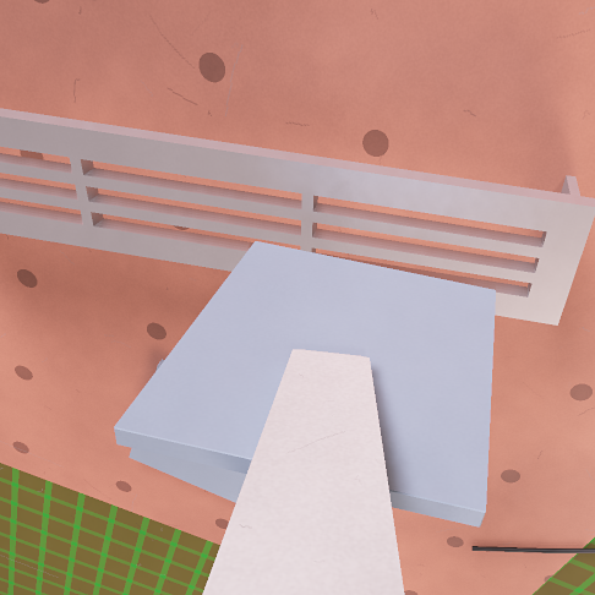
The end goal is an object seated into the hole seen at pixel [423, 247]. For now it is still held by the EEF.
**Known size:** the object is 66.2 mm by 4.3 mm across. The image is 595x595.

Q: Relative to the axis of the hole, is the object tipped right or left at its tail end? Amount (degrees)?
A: Left, 1 degree
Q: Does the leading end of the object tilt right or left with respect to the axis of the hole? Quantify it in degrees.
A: Right, 1 degree
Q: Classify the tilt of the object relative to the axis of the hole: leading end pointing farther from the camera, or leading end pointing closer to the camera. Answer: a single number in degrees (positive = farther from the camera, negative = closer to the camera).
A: 1
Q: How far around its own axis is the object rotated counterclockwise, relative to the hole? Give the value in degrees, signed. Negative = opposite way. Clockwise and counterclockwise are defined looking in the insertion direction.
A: -2
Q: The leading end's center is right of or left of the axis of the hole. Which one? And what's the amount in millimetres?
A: Left, 11.9 mm
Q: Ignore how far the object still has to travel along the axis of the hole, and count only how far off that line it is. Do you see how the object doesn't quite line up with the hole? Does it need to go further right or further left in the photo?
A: It needs to go further right.
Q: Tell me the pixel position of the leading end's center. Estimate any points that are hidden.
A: (373, 271)
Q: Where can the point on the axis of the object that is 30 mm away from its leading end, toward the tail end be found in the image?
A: (350, 330)
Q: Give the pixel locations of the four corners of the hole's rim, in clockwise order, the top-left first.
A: (312, 222), (539, 258), (535, 273), (312, 237)
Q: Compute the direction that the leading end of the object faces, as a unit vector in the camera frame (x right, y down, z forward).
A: [0.18, -0.59, 0.79]
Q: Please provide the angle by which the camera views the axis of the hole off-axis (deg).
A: 27 degrees
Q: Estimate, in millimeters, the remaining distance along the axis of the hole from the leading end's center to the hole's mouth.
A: 19.5 mm
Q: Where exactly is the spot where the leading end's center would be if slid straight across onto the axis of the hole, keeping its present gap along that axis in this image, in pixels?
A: (416, 280)
